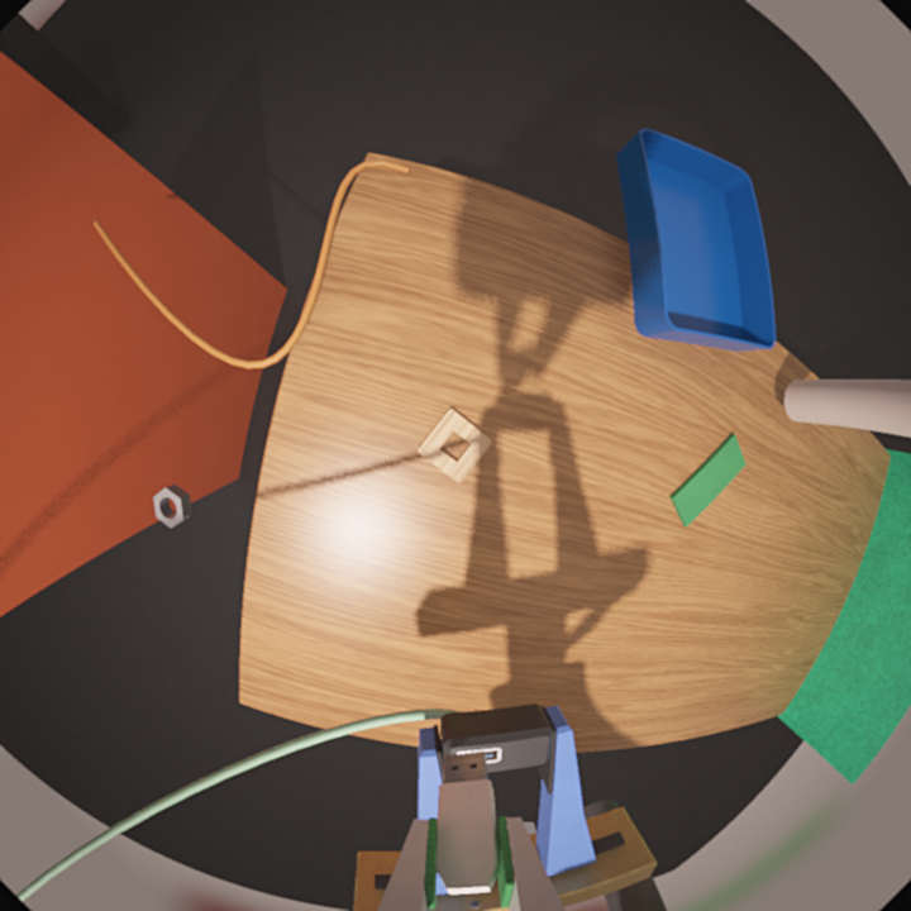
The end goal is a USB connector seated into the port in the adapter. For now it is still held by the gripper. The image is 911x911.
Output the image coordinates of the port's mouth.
[478, 757]
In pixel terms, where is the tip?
[465, 756]
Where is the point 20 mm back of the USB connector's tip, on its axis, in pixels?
[466, 809]
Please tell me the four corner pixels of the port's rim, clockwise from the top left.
[459, 753], [498, 749], [497, 759], [459, 763]
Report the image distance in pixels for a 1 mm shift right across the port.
3.2
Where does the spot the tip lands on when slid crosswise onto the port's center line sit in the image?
[481, 766]
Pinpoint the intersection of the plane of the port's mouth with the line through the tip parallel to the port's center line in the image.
[463, 746]
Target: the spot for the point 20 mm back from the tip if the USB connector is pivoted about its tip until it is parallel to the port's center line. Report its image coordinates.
[474, 804]
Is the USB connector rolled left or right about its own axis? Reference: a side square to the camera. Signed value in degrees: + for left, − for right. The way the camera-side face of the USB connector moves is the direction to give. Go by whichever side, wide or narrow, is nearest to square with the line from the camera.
9
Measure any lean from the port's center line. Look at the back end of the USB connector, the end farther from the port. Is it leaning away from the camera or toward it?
Away
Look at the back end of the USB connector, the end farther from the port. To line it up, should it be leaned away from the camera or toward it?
Toward it
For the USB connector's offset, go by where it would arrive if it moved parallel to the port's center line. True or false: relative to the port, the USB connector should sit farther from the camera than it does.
True
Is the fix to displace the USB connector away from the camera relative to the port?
Yes
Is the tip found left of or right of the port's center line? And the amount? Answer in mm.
4 mm left
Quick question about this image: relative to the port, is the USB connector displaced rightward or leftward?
It's displaced leftward.
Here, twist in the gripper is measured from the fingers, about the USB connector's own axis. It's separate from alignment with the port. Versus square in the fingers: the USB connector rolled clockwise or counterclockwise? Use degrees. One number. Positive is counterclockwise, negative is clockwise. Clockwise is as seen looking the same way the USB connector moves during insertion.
11
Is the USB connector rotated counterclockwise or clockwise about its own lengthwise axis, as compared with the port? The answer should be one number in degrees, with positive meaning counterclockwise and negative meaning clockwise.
11
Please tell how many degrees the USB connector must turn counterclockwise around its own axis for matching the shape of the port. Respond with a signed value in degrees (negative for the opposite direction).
-11
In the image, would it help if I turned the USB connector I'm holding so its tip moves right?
No
